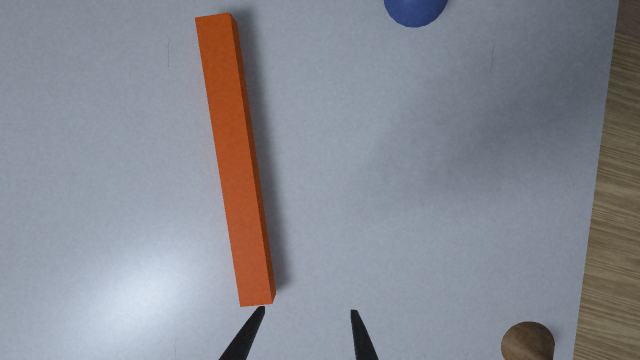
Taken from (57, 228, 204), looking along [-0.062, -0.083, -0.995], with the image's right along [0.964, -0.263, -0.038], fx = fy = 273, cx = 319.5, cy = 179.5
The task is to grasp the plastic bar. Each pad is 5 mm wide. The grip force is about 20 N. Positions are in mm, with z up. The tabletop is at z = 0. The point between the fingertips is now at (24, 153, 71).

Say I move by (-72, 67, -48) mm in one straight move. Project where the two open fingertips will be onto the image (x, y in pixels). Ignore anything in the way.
(155, 204) and (218, 205)

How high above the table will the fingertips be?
22 mm

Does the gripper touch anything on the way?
No
